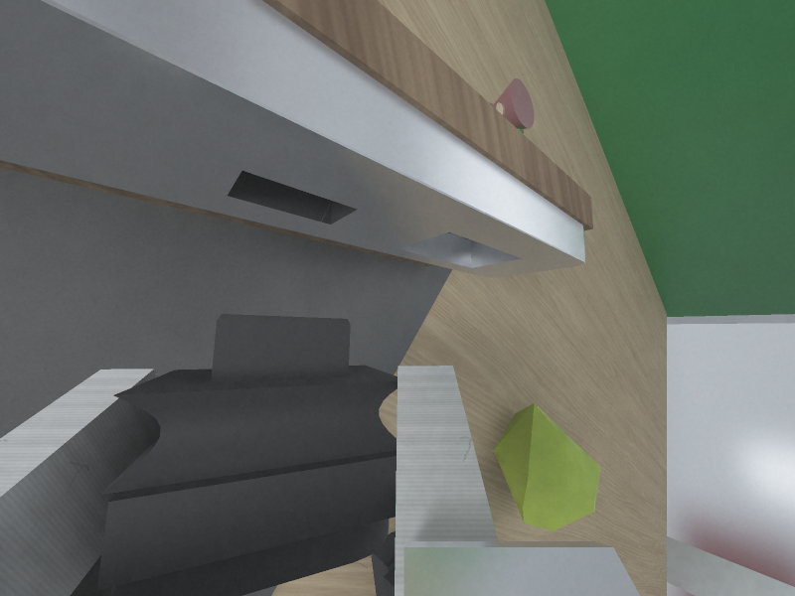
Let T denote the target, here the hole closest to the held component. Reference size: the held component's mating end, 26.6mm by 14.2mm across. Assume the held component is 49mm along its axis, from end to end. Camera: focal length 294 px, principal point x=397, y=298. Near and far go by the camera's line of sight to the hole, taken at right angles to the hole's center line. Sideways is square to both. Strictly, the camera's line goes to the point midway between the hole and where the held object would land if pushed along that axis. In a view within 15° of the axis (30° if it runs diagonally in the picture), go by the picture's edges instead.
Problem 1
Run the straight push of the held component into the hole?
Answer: Not yet. Roll the held component 17° clockwise, as seen from its tail end. Then push it straight in.
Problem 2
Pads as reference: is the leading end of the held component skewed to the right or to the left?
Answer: right
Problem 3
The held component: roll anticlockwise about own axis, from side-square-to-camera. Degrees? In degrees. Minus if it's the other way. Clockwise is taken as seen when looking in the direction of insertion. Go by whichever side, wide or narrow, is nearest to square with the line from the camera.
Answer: -3
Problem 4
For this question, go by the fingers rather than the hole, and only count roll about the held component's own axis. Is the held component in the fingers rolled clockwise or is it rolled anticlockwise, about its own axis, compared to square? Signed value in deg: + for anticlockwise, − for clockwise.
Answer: -25
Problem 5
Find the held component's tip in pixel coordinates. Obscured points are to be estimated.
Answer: x=287, y=317
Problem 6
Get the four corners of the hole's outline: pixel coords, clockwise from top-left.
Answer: x=242, y=170, x=357, y=209, x=330, y=224, x=227, y=195
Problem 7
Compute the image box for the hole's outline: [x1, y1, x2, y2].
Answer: [227, 170, 357, 224]
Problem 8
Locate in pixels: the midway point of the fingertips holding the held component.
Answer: x=286, y=403
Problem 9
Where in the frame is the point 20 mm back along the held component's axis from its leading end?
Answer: x=281, y=405
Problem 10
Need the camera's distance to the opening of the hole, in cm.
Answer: 8.0 cm
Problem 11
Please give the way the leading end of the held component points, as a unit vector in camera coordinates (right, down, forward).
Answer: [0.02, -0.99, 0.12]
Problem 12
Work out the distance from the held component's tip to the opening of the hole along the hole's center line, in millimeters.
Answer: 28.4
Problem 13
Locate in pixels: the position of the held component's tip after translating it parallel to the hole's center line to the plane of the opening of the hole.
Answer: x=295, y=202
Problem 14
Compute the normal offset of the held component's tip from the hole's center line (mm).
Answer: 0.0
